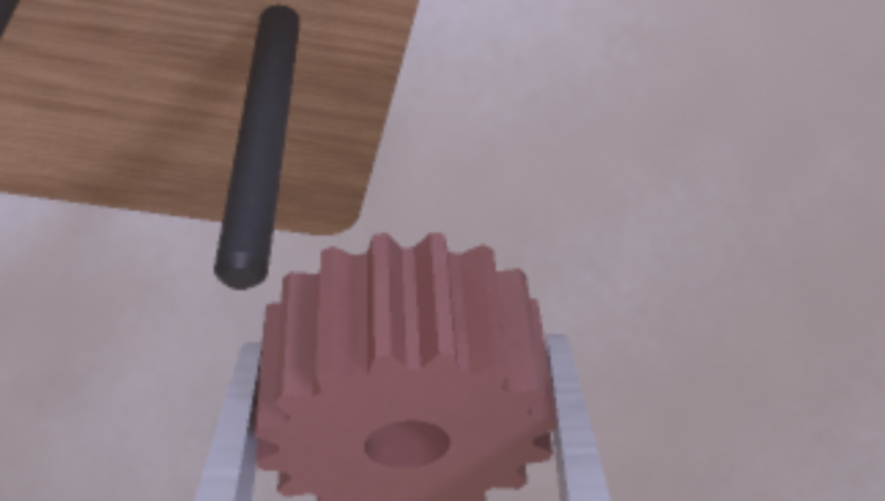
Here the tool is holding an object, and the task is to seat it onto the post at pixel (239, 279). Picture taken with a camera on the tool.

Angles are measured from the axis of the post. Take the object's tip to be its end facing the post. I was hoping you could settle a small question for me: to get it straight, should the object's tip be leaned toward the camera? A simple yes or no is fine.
No

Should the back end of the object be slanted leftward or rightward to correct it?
It should be slanted leftward.

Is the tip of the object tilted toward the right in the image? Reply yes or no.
no

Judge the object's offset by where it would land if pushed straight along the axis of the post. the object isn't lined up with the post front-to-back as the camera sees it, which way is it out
forward, toward the camera

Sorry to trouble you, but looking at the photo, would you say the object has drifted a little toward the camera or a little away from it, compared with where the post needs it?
toward

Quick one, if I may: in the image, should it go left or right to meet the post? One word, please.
left

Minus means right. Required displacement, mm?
20 mm
